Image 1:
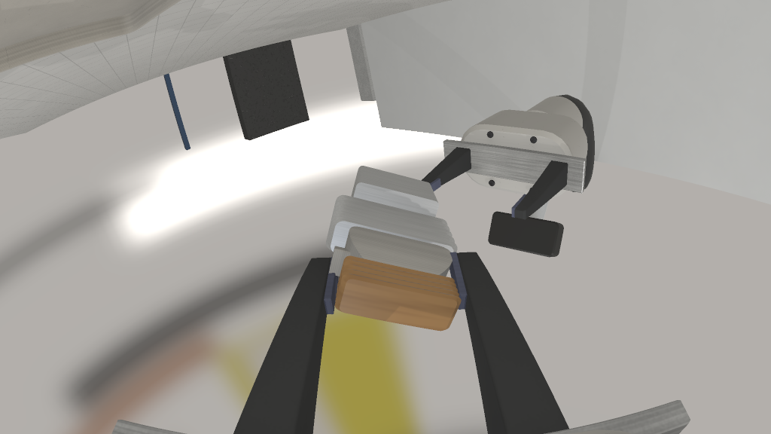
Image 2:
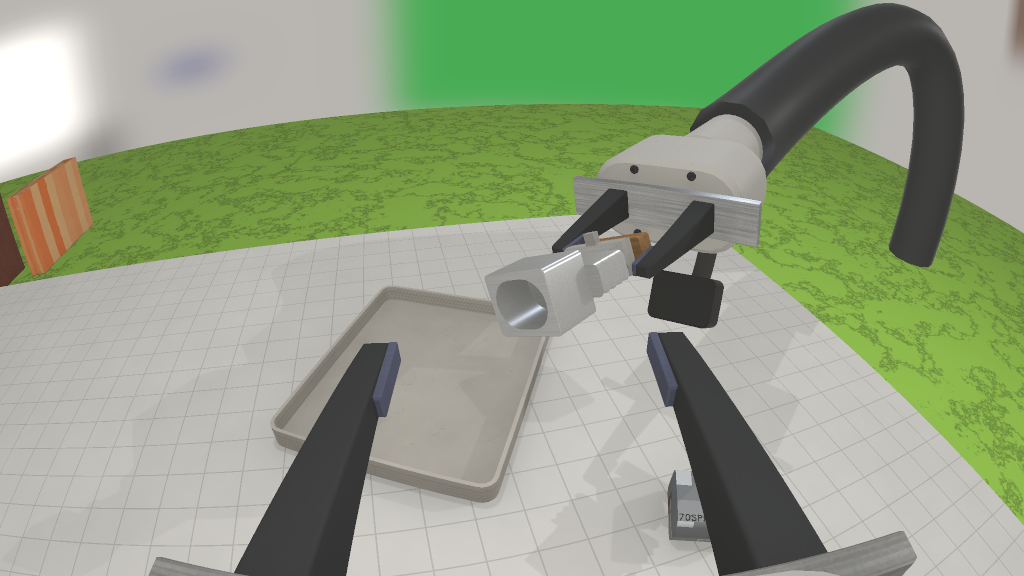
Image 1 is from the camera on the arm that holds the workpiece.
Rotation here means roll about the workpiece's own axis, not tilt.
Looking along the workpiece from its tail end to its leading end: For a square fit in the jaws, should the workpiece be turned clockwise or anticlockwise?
Anticlockwise

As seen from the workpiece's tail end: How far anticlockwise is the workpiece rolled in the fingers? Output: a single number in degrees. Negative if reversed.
-18

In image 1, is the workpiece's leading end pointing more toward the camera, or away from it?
Away

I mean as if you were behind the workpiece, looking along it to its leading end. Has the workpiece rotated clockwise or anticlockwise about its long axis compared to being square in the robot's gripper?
Clockwise

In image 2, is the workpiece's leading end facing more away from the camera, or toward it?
Toward

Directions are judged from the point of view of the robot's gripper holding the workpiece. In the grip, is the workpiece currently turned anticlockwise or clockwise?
Clockwise
